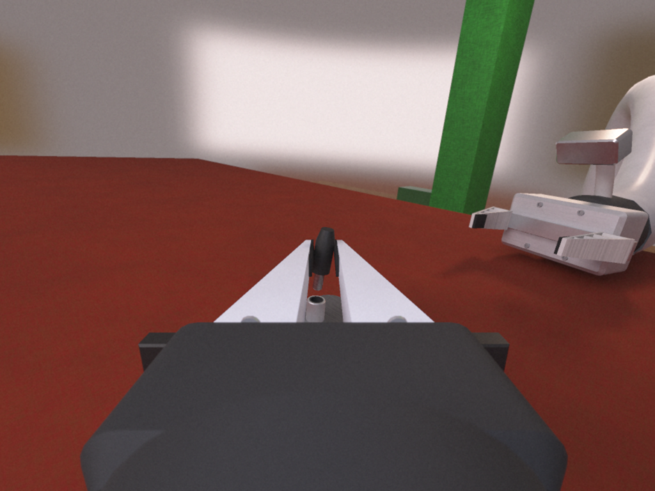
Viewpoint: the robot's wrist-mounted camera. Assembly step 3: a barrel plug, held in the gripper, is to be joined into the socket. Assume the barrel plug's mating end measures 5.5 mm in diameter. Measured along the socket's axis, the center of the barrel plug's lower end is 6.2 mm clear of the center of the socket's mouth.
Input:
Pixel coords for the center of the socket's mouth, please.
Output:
x=316, y=299

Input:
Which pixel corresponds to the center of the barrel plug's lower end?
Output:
x=317, y=288

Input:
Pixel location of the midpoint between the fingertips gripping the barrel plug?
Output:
x=323, y=247

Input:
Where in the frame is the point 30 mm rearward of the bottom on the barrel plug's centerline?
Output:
x=326, y=238

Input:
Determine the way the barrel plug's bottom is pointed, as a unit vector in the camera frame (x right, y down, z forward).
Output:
[-0.17, 0.92, 0.35]

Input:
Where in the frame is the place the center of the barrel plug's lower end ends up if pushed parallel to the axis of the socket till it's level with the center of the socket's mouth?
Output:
x=316, y=298

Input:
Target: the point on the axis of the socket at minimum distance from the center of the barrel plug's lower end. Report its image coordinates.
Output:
x=317, y=289

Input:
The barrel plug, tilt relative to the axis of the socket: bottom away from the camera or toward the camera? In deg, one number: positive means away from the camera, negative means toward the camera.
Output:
+2

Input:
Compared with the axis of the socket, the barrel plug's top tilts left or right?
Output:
Right

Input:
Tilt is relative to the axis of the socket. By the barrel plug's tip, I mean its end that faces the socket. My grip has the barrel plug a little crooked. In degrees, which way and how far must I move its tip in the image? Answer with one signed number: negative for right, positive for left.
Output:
-5°
